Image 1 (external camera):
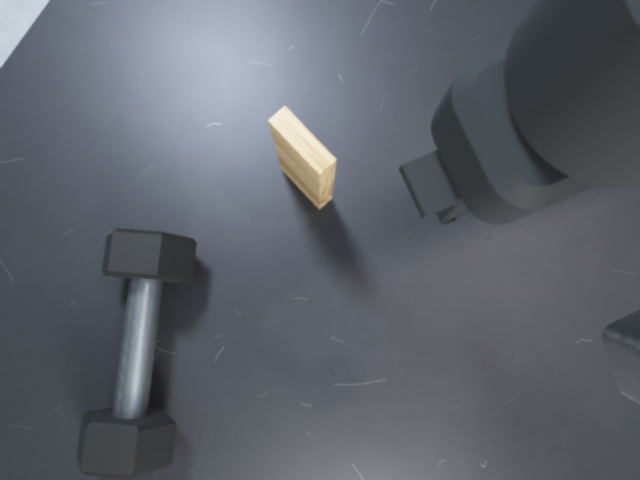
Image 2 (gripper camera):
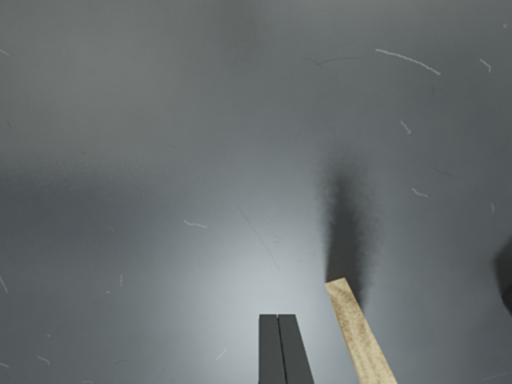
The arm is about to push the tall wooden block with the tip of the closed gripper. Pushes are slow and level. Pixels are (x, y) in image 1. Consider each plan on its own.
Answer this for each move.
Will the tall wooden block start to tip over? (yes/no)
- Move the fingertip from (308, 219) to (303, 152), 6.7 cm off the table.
yes
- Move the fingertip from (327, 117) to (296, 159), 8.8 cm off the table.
yes
